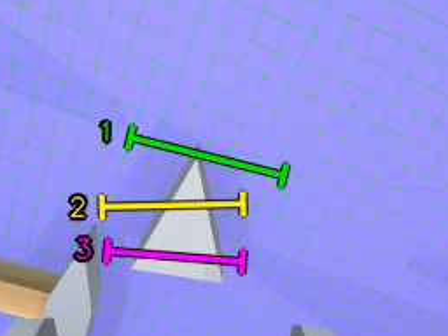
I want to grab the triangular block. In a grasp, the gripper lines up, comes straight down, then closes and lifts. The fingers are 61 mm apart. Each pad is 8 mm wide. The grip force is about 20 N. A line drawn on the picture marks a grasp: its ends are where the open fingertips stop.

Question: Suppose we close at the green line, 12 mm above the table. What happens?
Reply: It's held firmly, and lifts cleanly.
